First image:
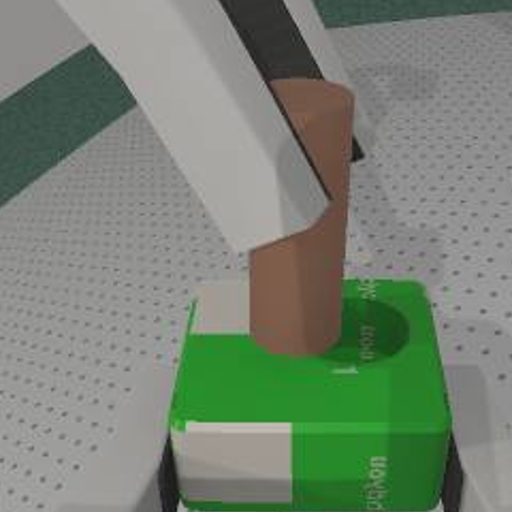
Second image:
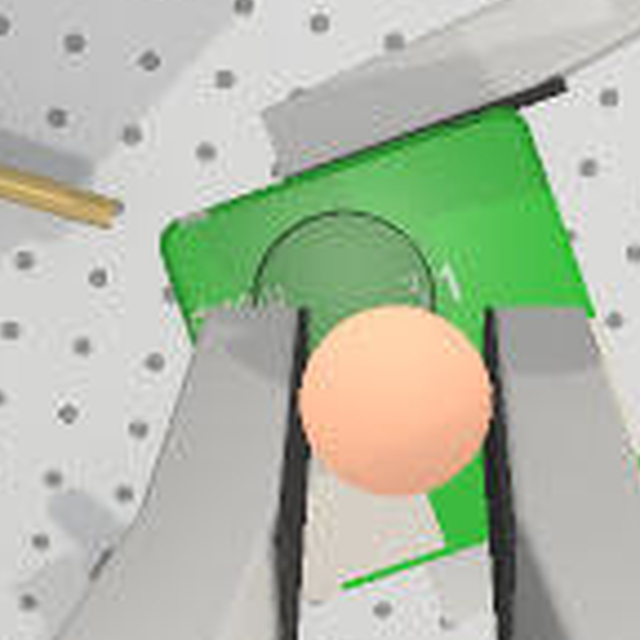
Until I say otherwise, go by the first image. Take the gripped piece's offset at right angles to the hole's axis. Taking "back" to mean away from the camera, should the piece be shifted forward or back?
back
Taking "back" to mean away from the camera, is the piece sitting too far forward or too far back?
too far forward
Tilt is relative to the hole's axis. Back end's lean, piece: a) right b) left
a
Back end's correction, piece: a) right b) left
b
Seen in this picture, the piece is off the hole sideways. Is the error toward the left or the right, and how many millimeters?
Toward the left, 8.9 mm
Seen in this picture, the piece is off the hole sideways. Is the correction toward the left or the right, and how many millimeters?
Toward the right, 8.9 mm
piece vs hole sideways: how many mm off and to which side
8.9 mm, left
